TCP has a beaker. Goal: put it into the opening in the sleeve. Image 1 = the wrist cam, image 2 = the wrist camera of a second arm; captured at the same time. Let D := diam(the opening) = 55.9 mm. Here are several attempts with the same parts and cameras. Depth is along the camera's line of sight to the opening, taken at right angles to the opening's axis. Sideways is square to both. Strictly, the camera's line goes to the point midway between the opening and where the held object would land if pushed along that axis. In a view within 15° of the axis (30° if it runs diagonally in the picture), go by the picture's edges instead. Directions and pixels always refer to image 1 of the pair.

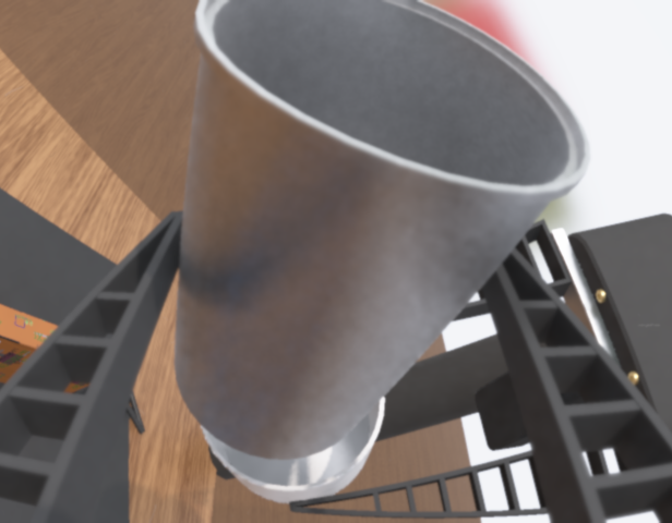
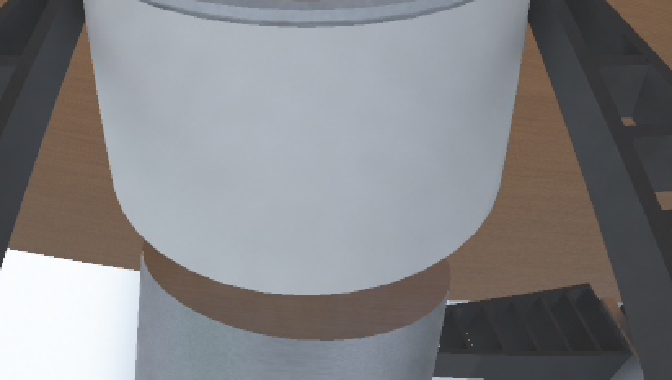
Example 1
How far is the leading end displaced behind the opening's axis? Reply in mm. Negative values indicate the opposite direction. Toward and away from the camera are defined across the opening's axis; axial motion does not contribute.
1.7

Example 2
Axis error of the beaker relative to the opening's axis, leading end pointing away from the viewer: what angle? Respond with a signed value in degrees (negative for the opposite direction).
-5

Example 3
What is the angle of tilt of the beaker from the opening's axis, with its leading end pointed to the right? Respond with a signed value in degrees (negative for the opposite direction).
-18
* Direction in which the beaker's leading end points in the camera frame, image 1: [-0.26, 0.64, 0.72]
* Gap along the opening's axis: 24.6 mm

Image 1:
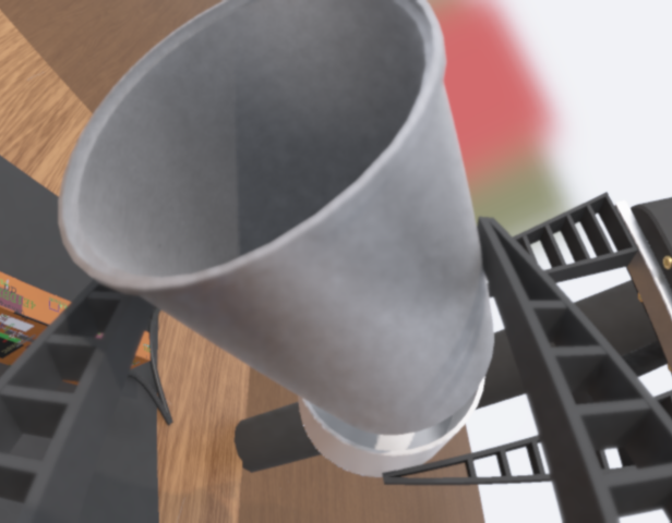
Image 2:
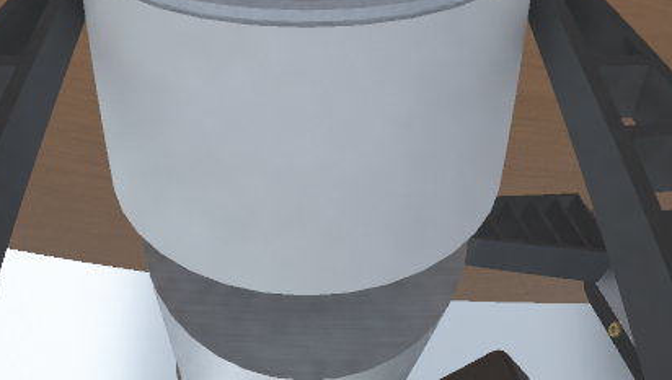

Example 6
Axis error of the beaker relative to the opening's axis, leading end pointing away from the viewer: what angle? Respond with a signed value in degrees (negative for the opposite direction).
9

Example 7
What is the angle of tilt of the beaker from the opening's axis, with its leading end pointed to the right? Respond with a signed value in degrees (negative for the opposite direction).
21
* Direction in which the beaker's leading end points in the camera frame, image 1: [0.39, 0.49, 0.77]
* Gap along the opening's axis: 14.9 mm

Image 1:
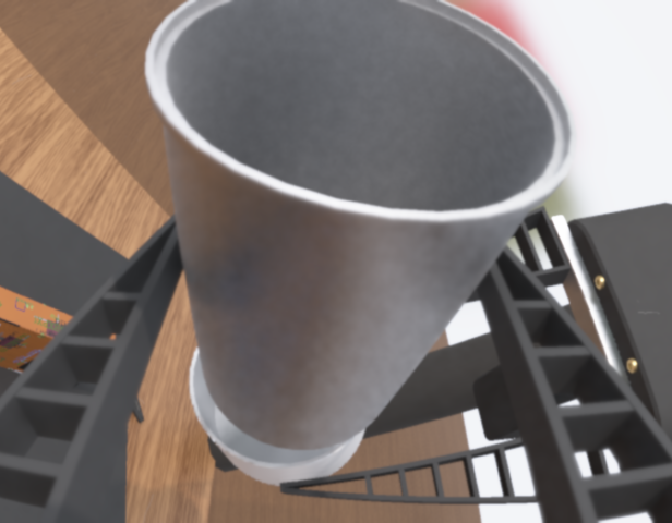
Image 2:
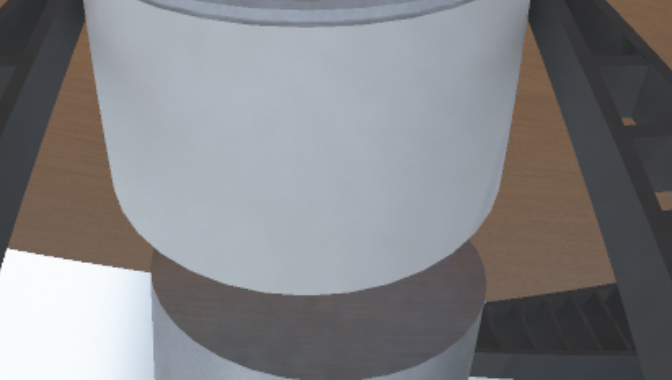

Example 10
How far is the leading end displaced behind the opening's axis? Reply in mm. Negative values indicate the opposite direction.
-2.3

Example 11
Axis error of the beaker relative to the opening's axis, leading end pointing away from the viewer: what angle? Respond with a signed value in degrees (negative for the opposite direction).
-3

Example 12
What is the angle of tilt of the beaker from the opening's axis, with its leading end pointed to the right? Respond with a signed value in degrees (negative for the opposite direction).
-9
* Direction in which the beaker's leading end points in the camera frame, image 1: [-0.13, 0.60, 0.79]
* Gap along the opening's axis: 18.0 mm

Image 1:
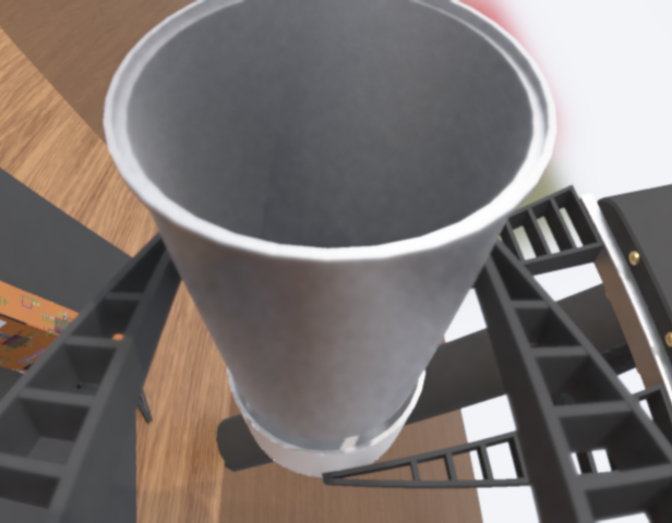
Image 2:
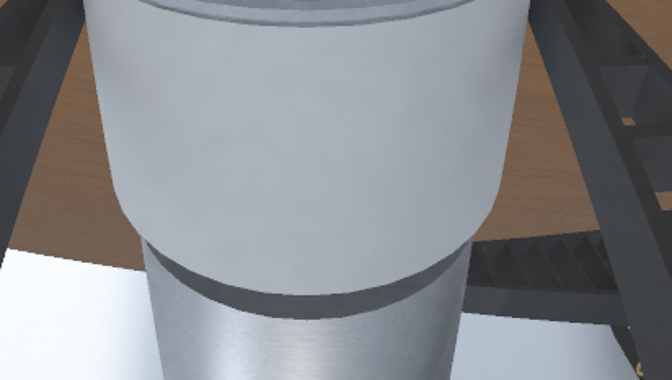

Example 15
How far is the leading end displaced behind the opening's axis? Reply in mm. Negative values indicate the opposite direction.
-0.1

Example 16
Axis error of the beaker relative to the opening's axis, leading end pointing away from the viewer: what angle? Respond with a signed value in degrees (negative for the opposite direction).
0

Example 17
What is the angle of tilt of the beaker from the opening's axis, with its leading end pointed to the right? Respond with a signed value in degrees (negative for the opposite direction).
0
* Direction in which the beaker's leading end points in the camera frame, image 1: [0.02, 0.55, 0.84]
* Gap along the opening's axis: 7.7 mm

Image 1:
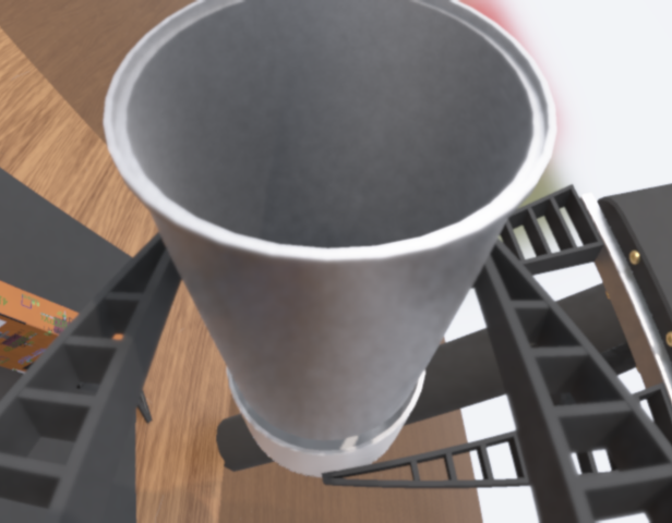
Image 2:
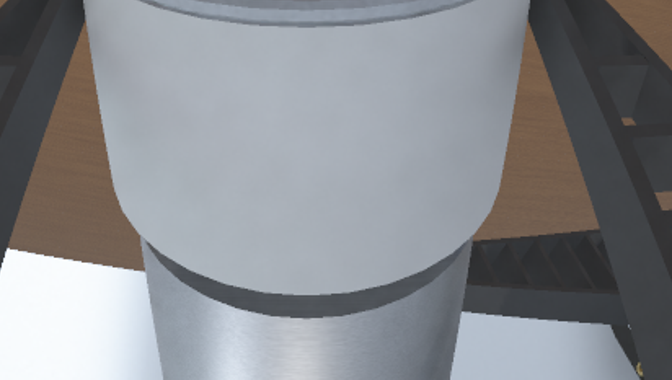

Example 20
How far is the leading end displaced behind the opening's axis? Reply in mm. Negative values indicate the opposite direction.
0.0

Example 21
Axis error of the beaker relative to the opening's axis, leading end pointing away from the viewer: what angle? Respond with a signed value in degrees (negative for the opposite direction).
0

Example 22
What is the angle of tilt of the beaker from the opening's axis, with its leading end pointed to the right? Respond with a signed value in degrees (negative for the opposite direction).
0
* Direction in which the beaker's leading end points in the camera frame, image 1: [0.02, 0.55, 0.84]
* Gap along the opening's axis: 7.2 mm

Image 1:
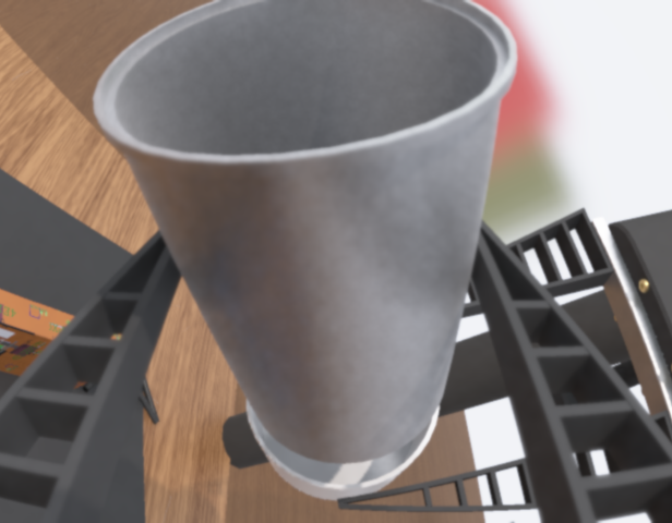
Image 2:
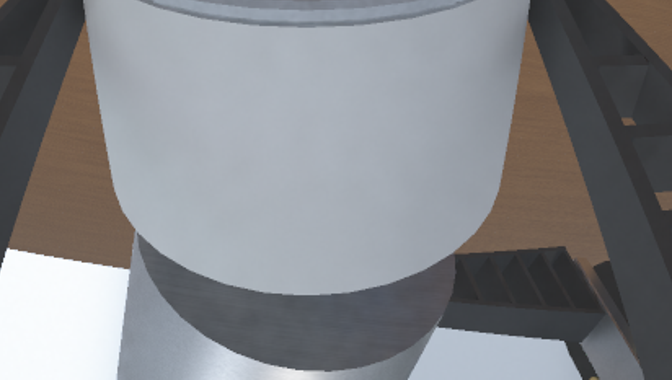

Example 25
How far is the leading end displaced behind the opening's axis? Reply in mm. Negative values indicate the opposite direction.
1.0

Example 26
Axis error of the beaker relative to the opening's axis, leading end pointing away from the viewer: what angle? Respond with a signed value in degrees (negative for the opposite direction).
-10

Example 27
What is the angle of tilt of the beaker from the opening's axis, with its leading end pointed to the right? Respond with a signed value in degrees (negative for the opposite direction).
8
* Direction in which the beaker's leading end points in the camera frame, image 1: [0.12, 0.68, 0.73]
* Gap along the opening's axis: 16.8 mm
